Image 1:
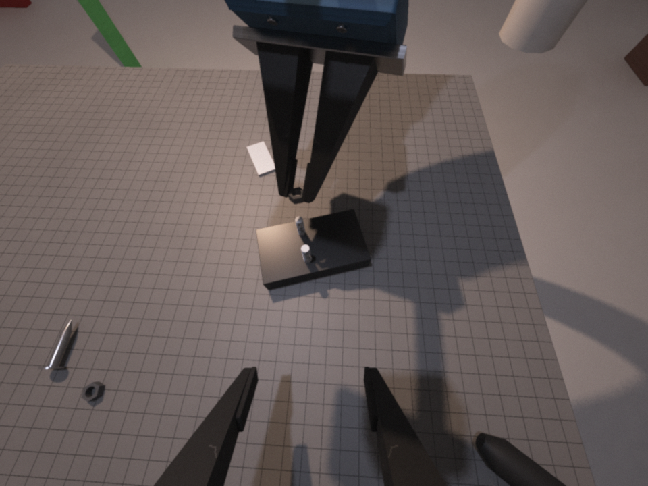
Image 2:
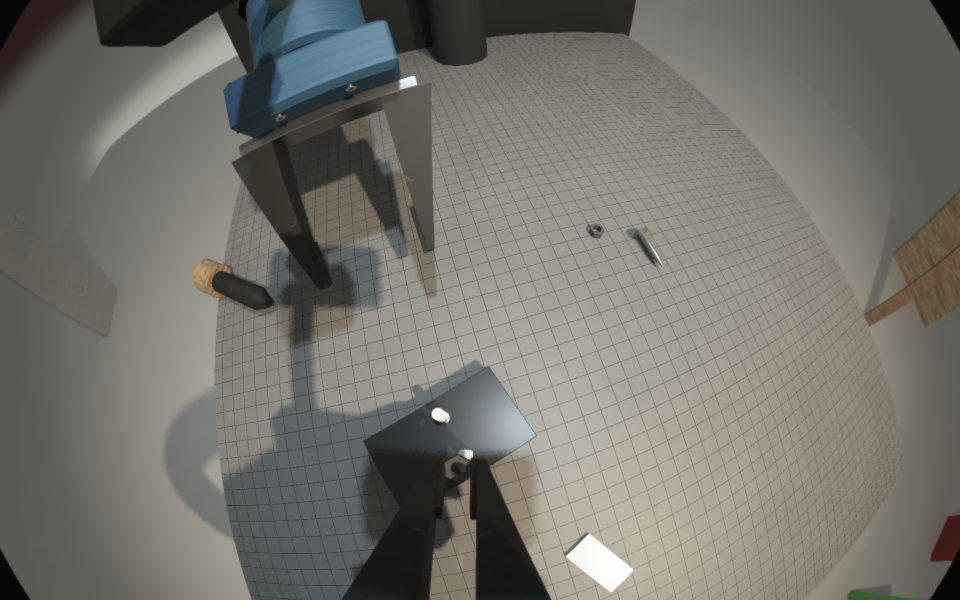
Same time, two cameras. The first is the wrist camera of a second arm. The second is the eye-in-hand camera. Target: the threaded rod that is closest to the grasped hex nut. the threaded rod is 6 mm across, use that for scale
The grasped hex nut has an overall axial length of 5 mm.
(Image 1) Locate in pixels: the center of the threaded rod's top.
(298, 219)
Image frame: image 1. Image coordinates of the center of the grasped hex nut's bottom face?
(297, 198)
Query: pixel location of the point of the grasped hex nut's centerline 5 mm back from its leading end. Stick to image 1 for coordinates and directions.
(296, 193)
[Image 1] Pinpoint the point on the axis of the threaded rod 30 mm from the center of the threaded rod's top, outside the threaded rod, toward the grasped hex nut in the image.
(293, 195)
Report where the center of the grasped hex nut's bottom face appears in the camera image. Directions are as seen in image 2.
(458, 466)
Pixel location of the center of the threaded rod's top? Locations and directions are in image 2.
(463, 455)
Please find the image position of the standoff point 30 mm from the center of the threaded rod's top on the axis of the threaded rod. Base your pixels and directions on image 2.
(455, 457)
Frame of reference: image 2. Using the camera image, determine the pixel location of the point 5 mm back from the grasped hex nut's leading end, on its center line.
(457, 469)
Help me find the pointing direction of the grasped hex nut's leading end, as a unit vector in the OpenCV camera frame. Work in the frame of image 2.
[0.00, 0.30, 0.95]
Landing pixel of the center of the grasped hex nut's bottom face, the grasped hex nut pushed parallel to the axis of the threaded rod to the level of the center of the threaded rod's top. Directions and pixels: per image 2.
(463, 464)
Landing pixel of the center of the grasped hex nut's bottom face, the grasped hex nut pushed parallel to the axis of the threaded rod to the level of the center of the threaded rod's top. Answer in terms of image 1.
(301, 214)
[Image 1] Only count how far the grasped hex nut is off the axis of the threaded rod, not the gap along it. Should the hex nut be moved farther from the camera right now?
No
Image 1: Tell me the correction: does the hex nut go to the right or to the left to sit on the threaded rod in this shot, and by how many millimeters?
To the left, 2 millimeters
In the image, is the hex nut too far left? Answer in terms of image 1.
No
